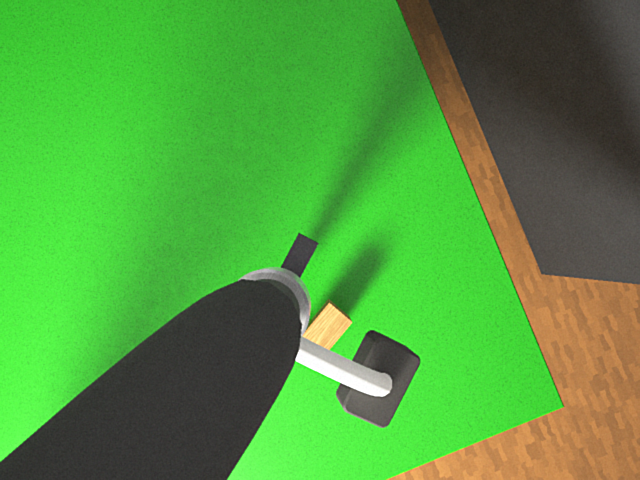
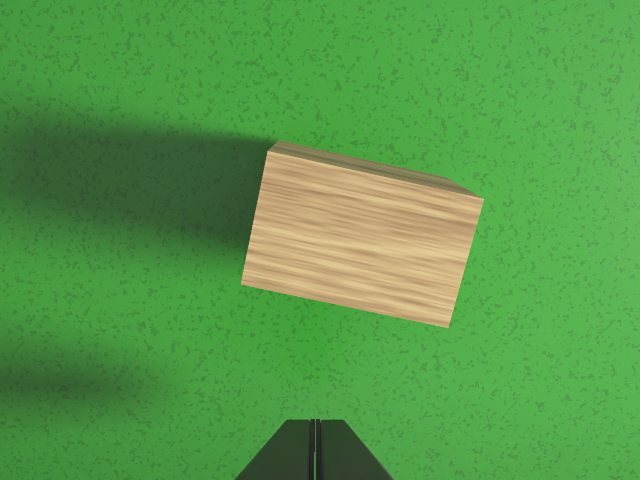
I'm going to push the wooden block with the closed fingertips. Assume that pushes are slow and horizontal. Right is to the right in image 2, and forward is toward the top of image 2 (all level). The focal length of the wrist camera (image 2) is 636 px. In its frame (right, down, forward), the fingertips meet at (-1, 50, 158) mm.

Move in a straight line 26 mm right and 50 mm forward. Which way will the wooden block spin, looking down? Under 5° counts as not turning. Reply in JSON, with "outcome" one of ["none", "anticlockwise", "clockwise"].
{"outcome": "anticlockwise"}

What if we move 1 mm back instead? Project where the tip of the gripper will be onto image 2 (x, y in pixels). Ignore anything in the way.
(313, 444)

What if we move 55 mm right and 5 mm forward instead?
(537, 423)
